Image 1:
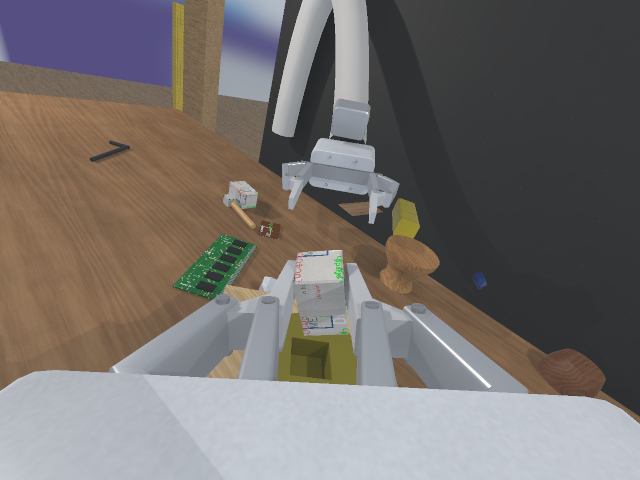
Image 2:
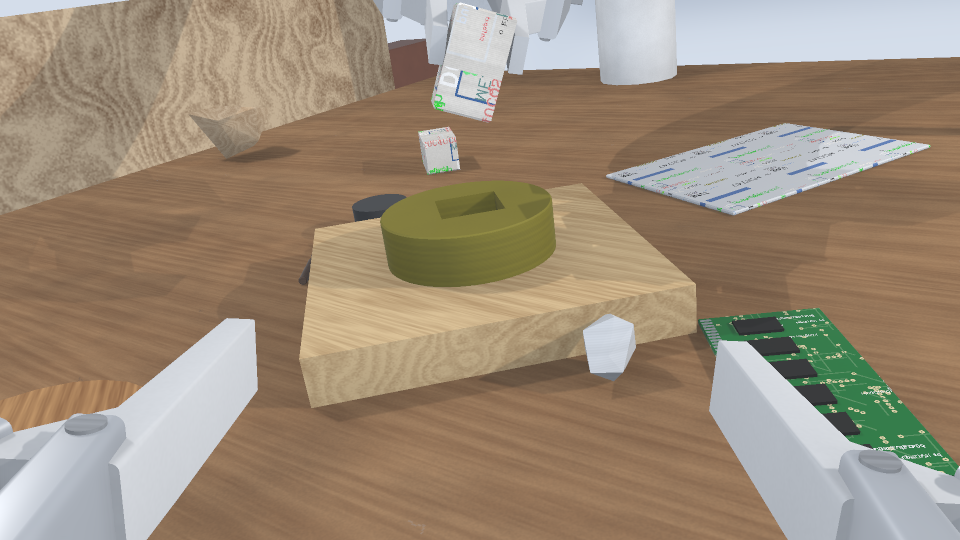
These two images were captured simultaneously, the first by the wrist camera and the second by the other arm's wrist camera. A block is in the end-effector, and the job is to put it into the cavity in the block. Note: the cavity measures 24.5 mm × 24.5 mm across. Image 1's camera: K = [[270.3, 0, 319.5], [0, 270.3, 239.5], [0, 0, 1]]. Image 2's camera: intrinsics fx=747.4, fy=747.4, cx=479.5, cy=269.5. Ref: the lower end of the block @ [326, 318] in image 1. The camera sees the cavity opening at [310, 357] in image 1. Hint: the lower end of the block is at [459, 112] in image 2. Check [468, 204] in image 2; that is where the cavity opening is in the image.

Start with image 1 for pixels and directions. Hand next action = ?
Swing the block's top 20° to the right and 11° away from the viewer, pivoting on its leading end. Roll it 4° anticlockwise, as seen from its top. Move the block 1.1 mm to the right. Then slide it straight in.

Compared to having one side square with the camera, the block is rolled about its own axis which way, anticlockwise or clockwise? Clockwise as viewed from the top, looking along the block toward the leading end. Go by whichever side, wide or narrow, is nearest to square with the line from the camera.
Clockwise
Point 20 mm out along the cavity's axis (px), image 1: [320, 336]
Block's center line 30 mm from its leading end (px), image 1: [320, 276]
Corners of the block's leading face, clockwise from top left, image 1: [309, 304], [344, 302], [346, 333], [306, 335]
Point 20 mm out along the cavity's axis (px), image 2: [462, 154]
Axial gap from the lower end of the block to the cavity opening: 35.9 mm
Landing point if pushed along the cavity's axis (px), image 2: [472, 204]
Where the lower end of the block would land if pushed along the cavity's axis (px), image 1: [308, 357]

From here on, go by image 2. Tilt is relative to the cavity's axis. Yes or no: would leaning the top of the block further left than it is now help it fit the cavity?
yes

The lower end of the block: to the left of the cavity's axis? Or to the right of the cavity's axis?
Right

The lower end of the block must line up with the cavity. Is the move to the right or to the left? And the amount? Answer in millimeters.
Left, 1.3 mm
